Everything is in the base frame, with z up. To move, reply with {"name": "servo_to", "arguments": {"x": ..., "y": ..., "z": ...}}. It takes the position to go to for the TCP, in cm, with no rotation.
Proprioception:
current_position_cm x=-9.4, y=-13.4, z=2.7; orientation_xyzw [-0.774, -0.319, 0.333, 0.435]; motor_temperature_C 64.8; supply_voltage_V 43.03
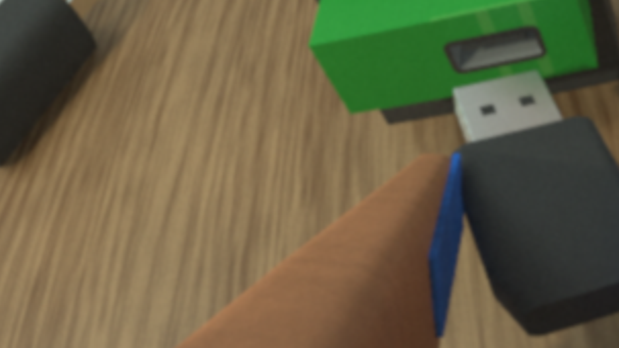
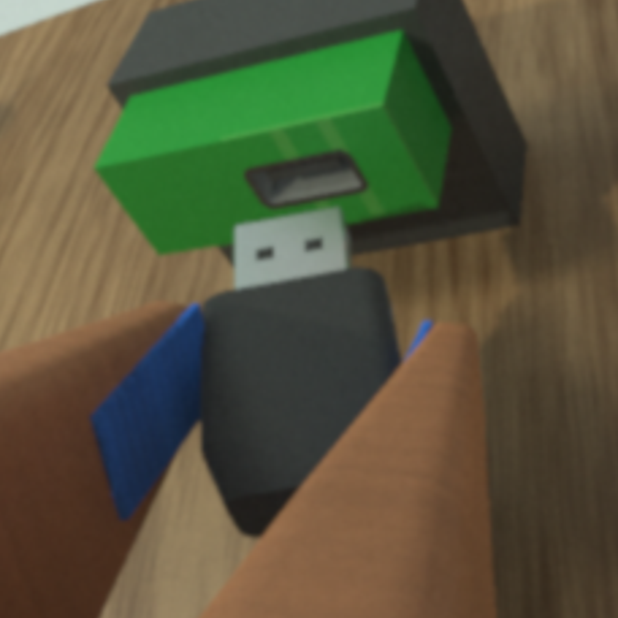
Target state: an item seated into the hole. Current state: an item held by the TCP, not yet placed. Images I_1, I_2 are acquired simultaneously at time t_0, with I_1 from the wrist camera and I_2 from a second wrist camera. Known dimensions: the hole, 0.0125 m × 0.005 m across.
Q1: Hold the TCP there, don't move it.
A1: {"name": "servo_to", "arguments": {"x": -9.4, "y": -13.4, "z": 2.7}}
